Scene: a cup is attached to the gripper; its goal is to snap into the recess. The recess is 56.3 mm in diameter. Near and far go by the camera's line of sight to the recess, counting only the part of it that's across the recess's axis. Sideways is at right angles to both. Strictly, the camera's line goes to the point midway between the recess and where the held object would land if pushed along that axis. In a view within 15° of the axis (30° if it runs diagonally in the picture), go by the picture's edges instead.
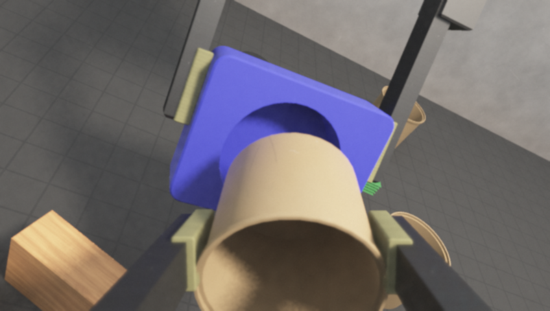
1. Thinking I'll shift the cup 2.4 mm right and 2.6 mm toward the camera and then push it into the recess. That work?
No. Swing the cup's back end 16° right, pivoting on its leading end. Then make that move, and slide it straight in.
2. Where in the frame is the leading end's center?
(290, 190)
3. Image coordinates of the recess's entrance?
(281, 162)
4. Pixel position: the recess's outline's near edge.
(253, 110)
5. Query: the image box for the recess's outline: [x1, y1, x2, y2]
[219, 102, 340, 216]
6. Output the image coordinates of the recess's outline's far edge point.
(306, 208)
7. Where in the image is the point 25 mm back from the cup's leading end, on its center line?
(290, 231)
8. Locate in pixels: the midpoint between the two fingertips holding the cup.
(290, 232)
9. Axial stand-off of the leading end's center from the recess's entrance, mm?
20.6 mm
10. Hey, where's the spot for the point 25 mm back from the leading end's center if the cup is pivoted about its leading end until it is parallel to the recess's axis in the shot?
(307, 222)
